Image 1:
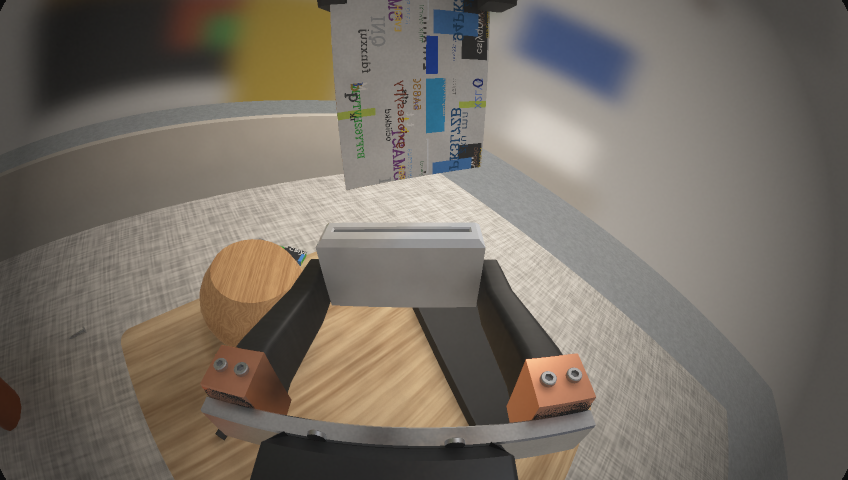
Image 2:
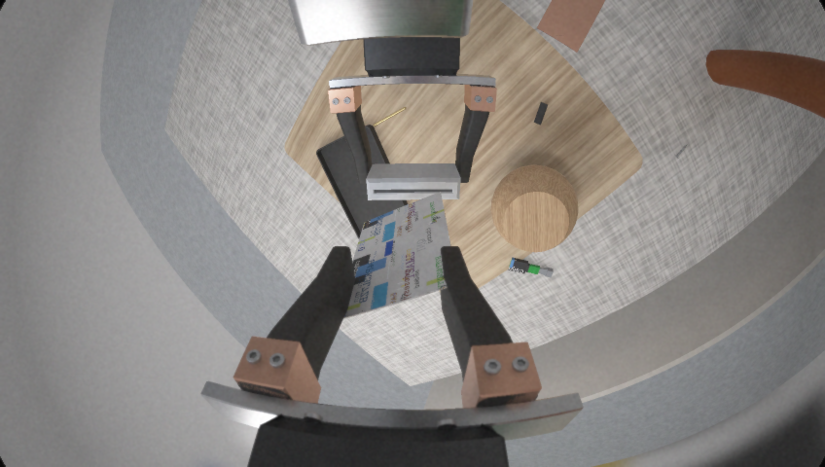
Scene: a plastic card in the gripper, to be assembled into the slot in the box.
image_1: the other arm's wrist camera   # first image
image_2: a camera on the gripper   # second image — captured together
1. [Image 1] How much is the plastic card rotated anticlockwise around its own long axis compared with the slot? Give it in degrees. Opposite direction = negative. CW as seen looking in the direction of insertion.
23
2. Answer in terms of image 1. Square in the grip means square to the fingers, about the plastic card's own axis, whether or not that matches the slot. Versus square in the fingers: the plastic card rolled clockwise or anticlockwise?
anticlockwise
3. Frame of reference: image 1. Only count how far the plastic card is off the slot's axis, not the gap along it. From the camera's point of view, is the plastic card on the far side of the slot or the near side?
The far side
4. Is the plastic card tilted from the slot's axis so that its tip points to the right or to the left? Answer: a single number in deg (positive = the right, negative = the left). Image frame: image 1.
0
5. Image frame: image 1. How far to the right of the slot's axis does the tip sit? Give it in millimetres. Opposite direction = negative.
8
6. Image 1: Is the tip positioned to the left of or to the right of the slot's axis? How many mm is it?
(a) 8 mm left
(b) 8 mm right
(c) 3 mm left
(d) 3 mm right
b
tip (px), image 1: [418, 176]
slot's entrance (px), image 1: [400, 229]
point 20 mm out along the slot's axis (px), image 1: [398, 183]
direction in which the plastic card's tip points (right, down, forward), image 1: [0.00, 0.82, 0.58]
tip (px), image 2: [401, 207]
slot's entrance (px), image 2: [413, 191]
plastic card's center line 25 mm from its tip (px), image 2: [399, 227]
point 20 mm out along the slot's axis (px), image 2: [412, 203]
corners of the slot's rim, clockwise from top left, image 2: [373, 190], [452, 189], [452, 192], [374, 193]
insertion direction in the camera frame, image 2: [0.01, -0.52, 0.86]
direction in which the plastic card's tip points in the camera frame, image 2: [0.01, -0.52, 0.86]
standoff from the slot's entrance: 22 mm
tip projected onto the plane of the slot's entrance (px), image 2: [402, 194]
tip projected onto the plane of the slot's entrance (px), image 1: [419, 226]
